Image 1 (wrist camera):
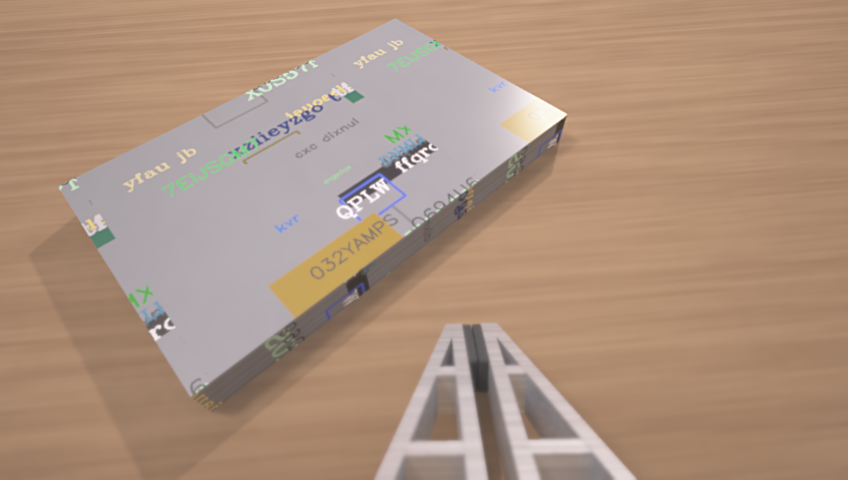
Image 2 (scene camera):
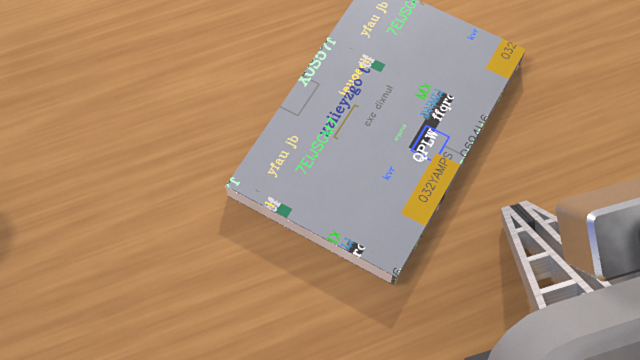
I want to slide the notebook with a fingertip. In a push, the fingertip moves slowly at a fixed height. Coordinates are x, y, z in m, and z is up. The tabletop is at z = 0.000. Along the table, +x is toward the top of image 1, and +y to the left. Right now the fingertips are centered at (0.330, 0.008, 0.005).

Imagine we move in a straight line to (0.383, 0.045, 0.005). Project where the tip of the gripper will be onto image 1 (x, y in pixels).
(346, 186)

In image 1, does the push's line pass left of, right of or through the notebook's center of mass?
Through it

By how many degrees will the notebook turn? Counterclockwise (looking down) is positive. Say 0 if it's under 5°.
0
